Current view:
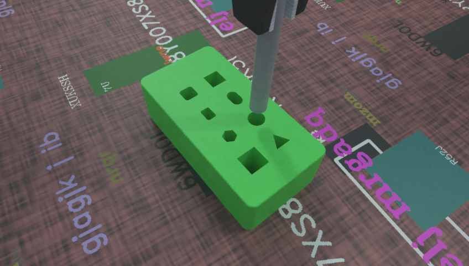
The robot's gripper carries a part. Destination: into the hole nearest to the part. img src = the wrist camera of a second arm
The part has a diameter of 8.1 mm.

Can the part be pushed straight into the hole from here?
Yes. It's lined up and straight, so push it straight in.
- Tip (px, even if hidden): x=258, y=107
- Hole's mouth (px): x=256, y=118
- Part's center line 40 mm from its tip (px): x=268, y=34
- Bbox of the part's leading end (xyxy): [250, 100, 265, 113]
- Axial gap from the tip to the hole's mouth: 8.5 mm
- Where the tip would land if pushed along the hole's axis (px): x=256, y=118
